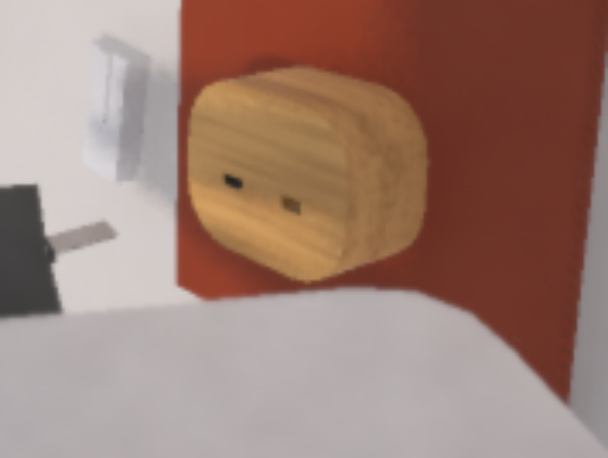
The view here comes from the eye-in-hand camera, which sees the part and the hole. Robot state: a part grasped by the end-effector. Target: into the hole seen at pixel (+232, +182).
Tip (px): (112, 229)
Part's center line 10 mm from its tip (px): (59, 244)
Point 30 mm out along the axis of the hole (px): (90, 219)
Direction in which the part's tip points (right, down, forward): [0.85, -0.17, 0.49]
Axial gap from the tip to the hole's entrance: 23 mm
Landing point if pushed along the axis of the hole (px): (218, 200)
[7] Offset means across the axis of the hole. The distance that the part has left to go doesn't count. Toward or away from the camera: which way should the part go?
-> Toward the camera
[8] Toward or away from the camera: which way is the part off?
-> Away from the camera
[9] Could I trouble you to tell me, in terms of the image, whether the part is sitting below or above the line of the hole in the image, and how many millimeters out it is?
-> Below, 2 mm
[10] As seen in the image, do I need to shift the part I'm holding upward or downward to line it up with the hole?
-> upward
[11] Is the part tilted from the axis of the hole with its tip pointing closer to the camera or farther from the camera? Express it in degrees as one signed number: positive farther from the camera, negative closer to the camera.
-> -4.7
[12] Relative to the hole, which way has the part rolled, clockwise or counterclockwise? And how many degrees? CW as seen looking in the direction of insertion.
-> Hard to tell from this view: probably between 51.0 degrees clockwise and 1.0 degrees clockwise. A closer look or another angle would help.
